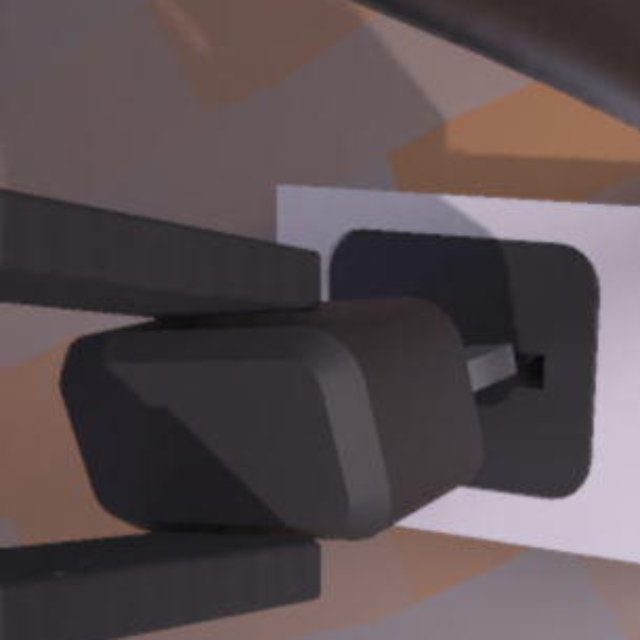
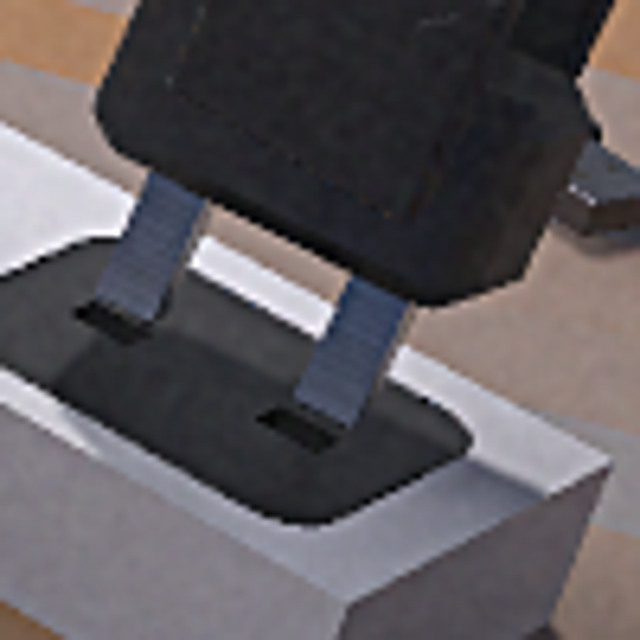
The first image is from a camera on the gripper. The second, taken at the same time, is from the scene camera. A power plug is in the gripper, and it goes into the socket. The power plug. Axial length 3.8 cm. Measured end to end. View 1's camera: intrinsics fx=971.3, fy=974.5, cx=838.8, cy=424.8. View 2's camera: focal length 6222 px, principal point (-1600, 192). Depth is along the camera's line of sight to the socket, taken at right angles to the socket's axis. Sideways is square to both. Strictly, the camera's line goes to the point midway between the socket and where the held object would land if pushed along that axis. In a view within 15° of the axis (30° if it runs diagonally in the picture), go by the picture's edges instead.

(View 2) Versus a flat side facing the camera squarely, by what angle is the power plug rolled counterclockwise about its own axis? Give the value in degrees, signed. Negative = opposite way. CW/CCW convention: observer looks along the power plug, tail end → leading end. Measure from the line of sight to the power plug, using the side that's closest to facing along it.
-15
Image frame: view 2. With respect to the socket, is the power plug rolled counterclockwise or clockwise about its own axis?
Counterclockwise
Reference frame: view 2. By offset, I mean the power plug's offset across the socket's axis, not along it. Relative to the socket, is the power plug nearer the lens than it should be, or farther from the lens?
Nearer
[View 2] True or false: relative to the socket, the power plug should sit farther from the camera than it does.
True
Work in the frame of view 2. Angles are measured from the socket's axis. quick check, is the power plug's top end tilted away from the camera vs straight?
yes
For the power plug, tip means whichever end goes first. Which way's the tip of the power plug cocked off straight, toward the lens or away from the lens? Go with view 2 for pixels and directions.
Toward
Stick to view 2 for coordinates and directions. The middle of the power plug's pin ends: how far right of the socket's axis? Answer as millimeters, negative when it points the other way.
1.6
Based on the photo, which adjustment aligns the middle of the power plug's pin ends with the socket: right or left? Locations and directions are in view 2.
Left
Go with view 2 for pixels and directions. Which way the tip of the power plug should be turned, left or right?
It should be turned to the right.
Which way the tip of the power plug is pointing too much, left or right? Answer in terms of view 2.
It points too much to the left.
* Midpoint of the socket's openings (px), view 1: (454, 362)
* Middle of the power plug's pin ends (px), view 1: (430, 359)
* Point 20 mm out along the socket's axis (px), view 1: (355, 369)
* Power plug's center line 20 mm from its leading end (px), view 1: (326, 398)
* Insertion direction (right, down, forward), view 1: [0.25, -0.10, 0.96]
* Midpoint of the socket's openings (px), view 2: (203, 376)
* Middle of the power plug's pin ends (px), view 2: (226, 361)
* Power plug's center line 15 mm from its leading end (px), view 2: (289, 226)
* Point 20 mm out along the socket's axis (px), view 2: (264, 202)
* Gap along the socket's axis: 3.0 mm
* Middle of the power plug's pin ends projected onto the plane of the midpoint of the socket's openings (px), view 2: (218, 386)
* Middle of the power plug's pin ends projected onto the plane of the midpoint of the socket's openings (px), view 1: (443, 358)
